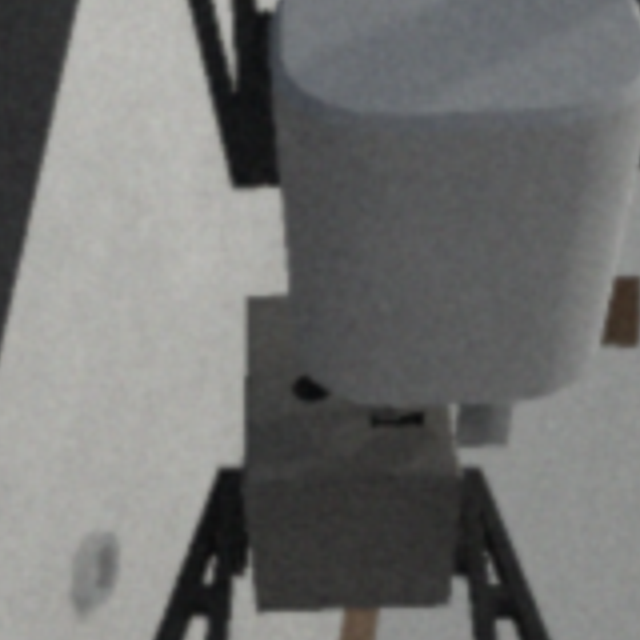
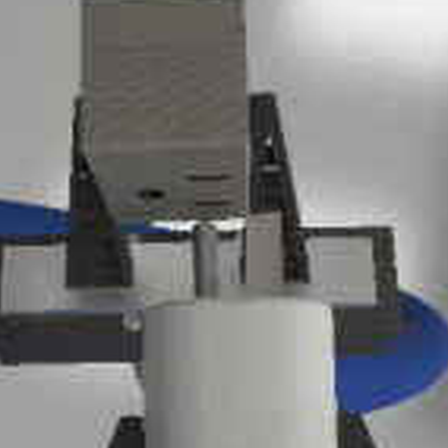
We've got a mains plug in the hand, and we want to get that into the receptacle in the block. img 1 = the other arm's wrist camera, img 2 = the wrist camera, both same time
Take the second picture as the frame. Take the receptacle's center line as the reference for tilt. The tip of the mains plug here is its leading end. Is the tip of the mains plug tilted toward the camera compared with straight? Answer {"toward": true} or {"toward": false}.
{"toward": true}
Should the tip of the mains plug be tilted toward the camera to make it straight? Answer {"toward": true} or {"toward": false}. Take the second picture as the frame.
{"toward": false}
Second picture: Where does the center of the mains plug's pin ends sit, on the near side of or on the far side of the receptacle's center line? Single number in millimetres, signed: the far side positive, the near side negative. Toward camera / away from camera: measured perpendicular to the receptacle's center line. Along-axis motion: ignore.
7
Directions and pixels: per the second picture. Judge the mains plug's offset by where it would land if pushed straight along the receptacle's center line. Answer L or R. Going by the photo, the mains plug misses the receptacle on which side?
R
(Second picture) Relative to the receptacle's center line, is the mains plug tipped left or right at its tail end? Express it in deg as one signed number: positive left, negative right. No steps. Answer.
0.8
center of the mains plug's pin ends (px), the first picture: [434, 406]
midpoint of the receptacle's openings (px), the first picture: [355, 386]
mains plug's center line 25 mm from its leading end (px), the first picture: [443, 262]
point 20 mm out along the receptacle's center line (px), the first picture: [355, 272]
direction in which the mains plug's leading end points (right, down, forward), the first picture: [0.05, 0.69, 0.73]
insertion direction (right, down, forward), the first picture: [0.04, 0.73, 0.68]
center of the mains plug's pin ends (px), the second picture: [235, 223]
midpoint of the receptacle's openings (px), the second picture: [182, 193]
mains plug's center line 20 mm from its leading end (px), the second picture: [237, 326]
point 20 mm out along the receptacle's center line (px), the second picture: [184, 298]
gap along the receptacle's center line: 4 mm
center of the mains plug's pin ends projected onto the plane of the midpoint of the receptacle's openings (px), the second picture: [234, 205]
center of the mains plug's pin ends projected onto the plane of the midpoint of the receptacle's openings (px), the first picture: [432, 425]
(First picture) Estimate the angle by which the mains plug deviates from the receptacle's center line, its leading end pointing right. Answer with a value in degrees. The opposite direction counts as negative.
0.6
